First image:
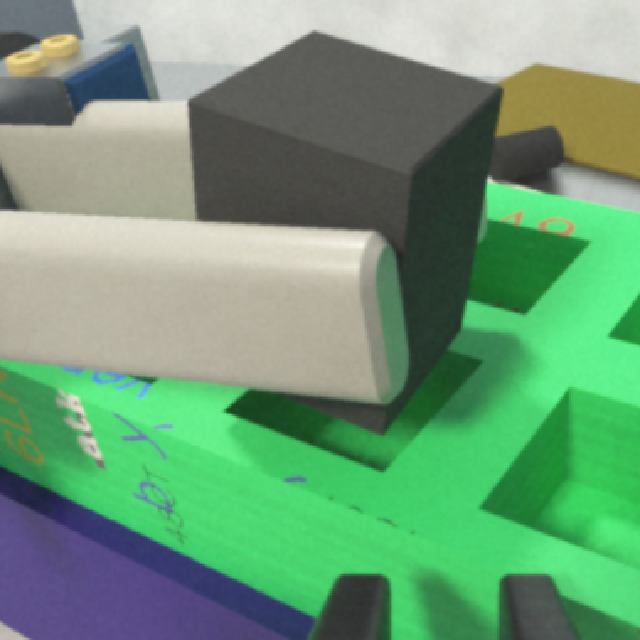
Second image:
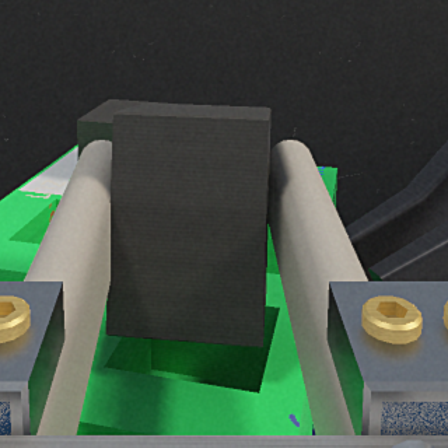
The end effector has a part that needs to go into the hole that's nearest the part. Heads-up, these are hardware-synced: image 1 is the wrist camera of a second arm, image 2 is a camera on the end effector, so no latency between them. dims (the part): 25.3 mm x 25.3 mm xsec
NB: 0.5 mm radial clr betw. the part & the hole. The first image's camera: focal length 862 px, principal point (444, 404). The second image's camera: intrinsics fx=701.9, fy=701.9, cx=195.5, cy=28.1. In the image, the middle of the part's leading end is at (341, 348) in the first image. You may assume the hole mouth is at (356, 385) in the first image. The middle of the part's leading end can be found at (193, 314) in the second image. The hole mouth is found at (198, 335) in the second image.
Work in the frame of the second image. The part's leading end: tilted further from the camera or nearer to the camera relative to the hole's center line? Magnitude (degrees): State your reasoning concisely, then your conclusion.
If it were straight, the part would be seen about 60° from end-on
It's seen about 70° from end-on
Its rear end leans 70 - 60 = 10° further from the camera, so its leading end points nearer to the camera
=> nearer, 10 degrees

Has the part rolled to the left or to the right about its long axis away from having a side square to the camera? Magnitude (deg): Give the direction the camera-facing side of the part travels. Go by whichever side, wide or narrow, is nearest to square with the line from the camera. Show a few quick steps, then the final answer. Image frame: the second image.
Across its leading end, its midline runs from (123, 309) to (264, 319)
Square to the camera, that would run from (121, 311) to (264, 316)
So it's rolled about 7° to the left
=> left, 7 degrees

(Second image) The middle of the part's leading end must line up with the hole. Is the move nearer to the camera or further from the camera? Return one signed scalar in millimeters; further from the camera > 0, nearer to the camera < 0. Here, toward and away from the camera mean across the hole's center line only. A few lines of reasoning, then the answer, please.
The second image: leading end at (193, 314), hole at (198, 335)
The first image: leading end at (341, 348), hole at (356, 385)
Let g be the gap along the axis, d the offset away from the second image's camera, and s the offset to the right in the second image
s ≈ -1.0 mm
In the second image it looks 3.4 mm out along the axis: 0.85 g + 0.53 d = 3.4
In the first image it looks -1.3 mm across the axis (right is positive): 0.9 d - 0.44 s = -1.3
Solving: g = 5.2 mm, d = -1.9 mm
=> 1.9

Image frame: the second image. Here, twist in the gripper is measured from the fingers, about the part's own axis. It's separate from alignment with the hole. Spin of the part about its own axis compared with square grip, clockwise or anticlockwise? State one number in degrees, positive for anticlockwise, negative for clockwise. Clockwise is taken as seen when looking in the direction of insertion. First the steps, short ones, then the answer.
Across its leading end, its midline runs from (123, 309) to (264, 319)
Square in the fingers, that would run from (121, 312) to (264, 316)
So it's rolled about 7° clockwise
=> -7

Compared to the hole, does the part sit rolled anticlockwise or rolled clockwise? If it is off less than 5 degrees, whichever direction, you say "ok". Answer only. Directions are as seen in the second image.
anticlockwise

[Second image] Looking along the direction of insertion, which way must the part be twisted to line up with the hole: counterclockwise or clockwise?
clockwise
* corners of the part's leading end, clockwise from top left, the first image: (208, 367), (307, 274), (461, 331), (382, 439)
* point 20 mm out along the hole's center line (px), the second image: (199, 230)
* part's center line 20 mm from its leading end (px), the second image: (196, 200)
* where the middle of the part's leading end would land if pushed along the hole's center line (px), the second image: (192, 341)
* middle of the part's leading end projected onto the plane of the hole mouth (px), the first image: (345, 379)
